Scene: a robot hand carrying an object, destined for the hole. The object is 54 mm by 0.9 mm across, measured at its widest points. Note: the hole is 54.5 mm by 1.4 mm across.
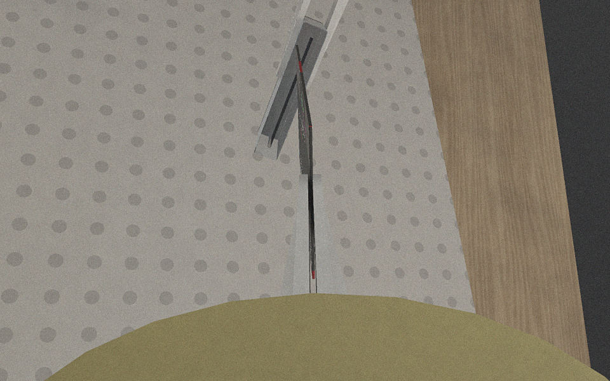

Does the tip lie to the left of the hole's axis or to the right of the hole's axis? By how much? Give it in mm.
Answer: 4.1 mm right
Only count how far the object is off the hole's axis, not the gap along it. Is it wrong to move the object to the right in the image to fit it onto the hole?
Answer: Yes
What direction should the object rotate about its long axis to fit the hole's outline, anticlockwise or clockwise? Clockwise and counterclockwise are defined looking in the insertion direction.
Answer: Clockwise
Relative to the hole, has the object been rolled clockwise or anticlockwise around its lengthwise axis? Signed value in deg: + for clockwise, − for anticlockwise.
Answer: -23
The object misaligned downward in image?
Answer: Yes
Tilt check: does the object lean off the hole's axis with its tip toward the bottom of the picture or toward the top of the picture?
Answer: Up
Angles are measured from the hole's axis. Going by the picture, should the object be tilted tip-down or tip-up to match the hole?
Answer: tip-down
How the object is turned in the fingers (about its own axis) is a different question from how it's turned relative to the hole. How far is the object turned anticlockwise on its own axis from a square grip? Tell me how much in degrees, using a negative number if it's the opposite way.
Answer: 0
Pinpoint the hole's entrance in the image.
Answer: (289, 94)
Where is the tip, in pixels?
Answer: (298, 106)
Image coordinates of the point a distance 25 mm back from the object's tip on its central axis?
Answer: (301, 129)
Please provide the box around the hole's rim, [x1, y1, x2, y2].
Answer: [268, 39, 312, 146]
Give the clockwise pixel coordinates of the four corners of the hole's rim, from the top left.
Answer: (309, 39), (312, 40), (270, 146), (268, 145)
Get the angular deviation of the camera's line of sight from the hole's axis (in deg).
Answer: 12
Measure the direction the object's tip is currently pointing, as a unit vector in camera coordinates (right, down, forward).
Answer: [-0.06, -0.49, 0.87]
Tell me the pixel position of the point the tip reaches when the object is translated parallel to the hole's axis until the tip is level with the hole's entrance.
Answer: (298, 99)
